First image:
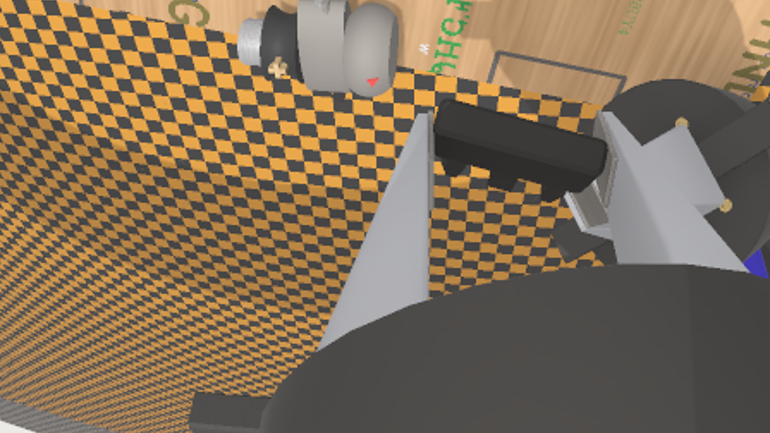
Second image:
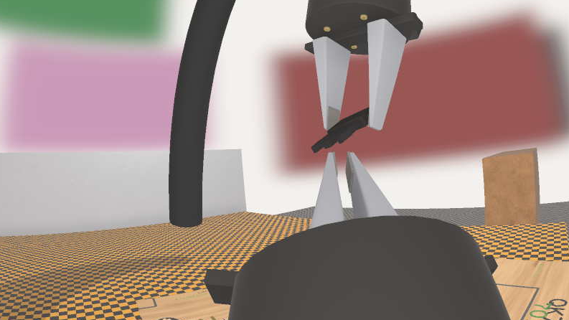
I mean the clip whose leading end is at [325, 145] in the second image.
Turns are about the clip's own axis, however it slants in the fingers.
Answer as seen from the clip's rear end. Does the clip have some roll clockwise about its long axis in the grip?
Yes

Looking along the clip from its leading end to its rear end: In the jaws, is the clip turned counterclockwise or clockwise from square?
Counterclockwise

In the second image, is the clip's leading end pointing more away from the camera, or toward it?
Toward
